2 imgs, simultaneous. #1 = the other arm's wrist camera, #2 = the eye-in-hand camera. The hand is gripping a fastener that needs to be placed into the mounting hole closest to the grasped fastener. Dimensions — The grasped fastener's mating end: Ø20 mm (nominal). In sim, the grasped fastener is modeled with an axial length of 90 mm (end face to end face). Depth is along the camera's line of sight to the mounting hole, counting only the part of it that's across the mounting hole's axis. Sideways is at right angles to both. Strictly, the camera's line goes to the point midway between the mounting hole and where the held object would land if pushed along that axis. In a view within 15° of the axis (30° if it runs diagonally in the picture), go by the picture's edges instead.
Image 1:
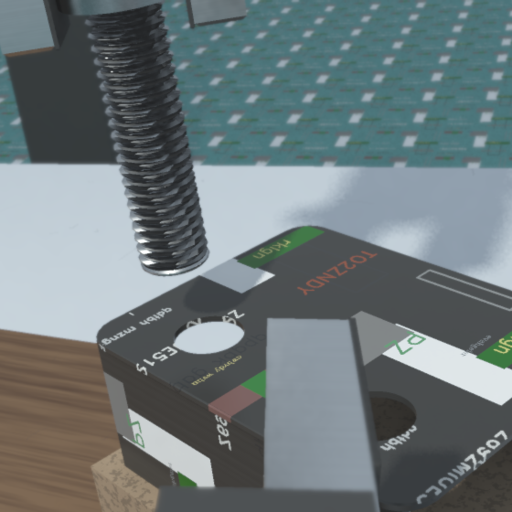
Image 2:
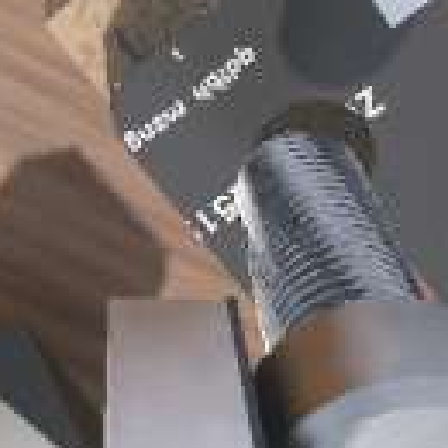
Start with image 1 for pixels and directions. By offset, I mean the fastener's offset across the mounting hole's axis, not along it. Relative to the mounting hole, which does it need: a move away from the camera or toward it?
toward

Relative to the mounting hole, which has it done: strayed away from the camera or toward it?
away

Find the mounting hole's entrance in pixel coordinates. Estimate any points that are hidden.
[208, 334]

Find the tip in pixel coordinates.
[175, 260]

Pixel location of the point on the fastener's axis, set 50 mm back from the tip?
[139, 83]

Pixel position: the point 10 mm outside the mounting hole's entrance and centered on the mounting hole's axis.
[204, 304]

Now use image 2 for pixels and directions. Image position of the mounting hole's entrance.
[313, 159]

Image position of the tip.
[298, 190]

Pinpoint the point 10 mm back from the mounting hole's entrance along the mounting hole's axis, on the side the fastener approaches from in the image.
[323, 180]

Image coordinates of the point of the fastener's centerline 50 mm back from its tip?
[350, 340]

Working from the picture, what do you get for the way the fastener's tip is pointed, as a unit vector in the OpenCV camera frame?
[0.02, -0.45, 0.89]

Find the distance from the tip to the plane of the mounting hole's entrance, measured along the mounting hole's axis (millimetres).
23.1 mm

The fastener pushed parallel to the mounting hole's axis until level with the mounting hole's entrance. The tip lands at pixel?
[276, 140]

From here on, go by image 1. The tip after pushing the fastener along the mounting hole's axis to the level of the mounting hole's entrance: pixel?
[187, 331]

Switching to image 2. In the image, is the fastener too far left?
Yes

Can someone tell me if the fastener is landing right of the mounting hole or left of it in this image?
It's landing left of it.

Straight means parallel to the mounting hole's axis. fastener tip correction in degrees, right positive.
-1.6

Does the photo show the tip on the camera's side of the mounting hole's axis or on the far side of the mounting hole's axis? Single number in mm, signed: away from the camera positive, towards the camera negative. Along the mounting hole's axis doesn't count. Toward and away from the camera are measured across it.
-5.8
